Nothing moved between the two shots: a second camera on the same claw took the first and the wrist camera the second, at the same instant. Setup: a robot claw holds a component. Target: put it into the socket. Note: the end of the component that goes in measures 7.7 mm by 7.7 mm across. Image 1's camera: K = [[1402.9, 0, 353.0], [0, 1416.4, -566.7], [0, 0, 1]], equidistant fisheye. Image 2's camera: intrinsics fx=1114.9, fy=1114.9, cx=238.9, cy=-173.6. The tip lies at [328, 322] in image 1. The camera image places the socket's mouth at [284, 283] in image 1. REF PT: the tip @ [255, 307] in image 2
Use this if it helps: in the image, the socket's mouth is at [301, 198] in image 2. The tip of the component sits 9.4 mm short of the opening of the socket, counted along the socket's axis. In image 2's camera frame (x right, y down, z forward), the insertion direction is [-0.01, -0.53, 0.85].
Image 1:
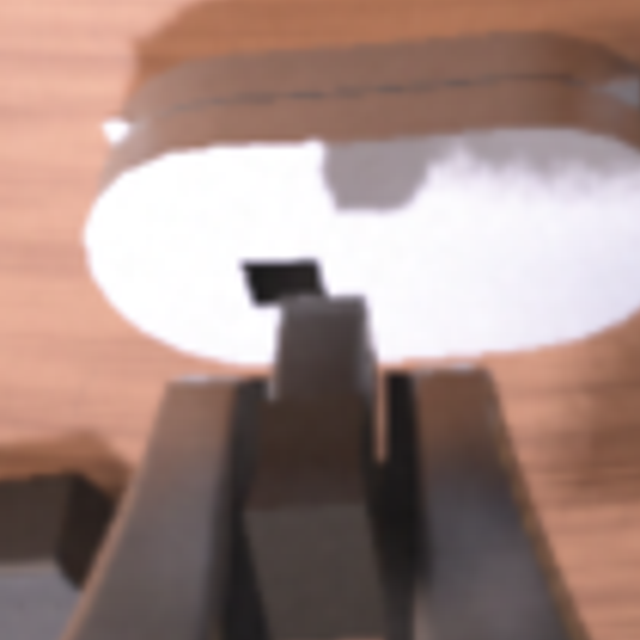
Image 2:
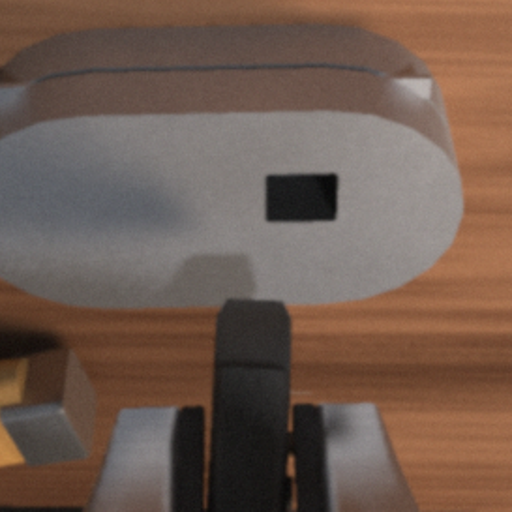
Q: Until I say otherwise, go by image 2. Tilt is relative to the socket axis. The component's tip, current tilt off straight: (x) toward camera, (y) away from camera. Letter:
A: x
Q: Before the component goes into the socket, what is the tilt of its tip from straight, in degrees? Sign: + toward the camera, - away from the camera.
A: +20.3°
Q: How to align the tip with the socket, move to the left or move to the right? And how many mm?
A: 5.5 mm right
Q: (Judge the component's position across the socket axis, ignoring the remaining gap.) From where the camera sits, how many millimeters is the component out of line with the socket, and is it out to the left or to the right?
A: 5.5 mm, to the left
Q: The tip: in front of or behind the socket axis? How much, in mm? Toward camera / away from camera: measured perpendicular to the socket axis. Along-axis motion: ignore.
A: 5.3 mm behind
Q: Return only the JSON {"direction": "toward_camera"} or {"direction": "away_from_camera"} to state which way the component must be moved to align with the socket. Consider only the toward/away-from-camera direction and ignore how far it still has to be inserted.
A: {"direction": "toward_camera"}
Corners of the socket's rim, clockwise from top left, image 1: [235, 259], [320, 255], [332, 306], [250, 309]
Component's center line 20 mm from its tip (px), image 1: [323, 454]
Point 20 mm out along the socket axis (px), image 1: [269, 455]
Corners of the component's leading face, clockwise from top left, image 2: [226, 298], [283, 300], [283, 315], [228, 313]
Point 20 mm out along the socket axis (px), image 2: [313, 371]
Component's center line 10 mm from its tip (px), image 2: [251, 413]
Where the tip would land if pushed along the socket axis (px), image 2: [253, 232]
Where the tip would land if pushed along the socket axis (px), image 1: [332, 244]
